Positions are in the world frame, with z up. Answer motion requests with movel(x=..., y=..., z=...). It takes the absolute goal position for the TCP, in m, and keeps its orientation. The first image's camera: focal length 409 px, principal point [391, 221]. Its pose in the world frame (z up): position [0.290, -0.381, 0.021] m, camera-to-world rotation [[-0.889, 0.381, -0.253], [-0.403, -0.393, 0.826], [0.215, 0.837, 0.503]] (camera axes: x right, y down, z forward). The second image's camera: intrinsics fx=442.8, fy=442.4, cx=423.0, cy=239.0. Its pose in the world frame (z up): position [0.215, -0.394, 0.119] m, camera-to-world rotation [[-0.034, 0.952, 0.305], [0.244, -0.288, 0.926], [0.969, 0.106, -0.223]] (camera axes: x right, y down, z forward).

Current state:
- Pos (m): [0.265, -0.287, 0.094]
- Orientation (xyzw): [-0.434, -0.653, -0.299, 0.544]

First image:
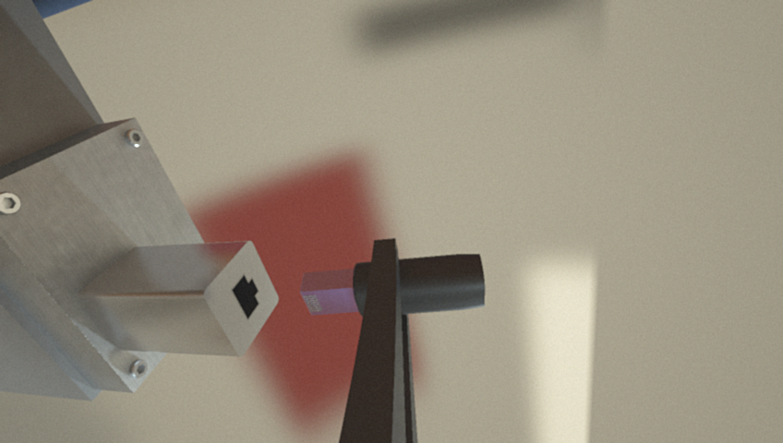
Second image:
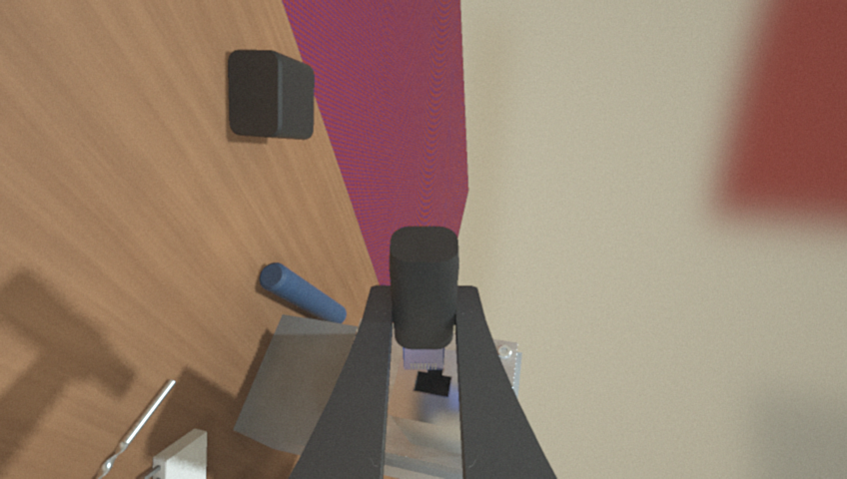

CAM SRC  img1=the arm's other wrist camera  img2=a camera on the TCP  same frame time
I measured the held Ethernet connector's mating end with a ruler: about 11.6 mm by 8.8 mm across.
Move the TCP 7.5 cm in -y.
movel(x=0.265, y=-0.362, z=0.094)
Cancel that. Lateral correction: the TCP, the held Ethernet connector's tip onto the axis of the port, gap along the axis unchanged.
movel(x=0.265, y=-0.287, z=0.095)
